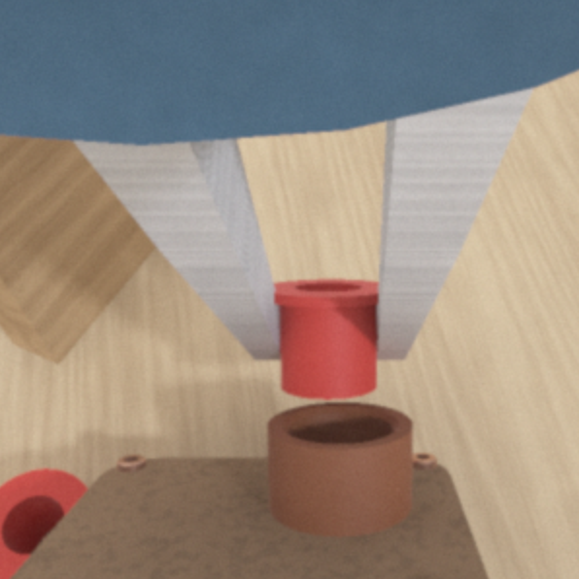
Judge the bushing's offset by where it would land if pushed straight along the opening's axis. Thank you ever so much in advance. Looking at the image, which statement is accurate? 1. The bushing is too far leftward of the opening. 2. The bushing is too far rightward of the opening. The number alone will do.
1
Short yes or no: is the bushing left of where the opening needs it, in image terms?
Yes
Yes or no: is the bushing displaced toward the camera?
No
